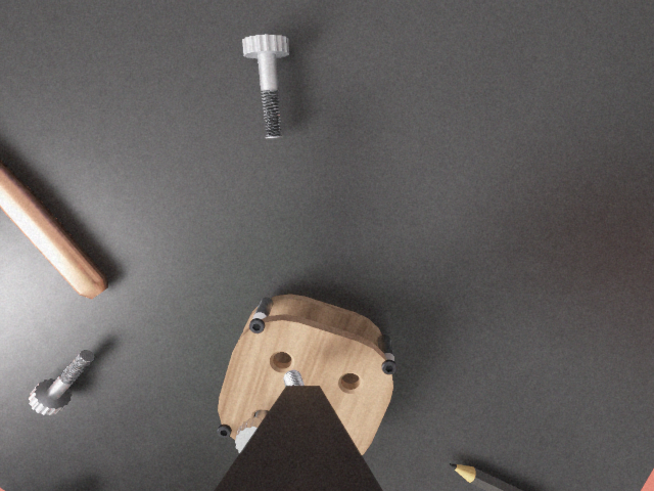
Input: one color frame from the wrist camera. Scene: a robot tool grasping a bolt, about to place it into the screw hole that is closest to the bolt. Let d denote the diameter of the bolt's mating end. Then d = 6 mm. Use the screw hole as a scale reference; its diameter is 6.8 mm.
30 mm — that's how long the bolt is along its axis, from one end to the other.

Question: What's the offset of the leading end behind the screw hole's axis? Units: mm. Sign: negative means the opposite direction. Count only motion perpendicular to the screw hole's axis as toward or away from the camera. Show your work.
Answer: Leading end at (292, 377), screw hole at (282, 362)
Gap along the axis ≈ 8.8 mm
Pushed straight in, it lands at (295, 362)
Its miss has a component of 2.6 px toward the viewer
Scale that way ≈ 2.49 px/mm
Offset = 2.6 / 2.49 = 1.0 mm
Final answer: -1.0

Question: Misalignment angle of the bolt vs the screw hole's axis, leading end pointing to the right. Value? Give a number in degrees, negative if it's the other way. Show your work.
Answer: Leading end at (292, 377)
10 mm back along its center line: (296, 394)
If it were straight, that would be at (288, 397)
The difference has a component of 7.6 px to the right
At about 3.27 px/mm, that's 7.6 / 3.27 = 2.3 mm
Its tail end leans asin(2.3 / 10) = 13° that way, so its leading end points to the left
Final answer: -13

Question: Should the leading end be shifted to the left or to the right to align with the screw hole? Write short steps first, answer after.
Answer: Leading end at (292, 377), screw hole at (282, 362)
Gap along the axis ≈ 8.8 mm
Pushed straight in, it lands at (295, 362)
Its miss has a component of 13.1 px to the right
Scale that way ≈ 2.85 px/mm
Offset = 13.1 / 2.85 = 4.6 mm
Final answer: left
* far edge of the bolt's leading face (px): (290, 385)
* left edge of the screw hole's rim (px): (272, 360)
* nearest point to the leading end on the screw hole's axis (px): (278, 377)
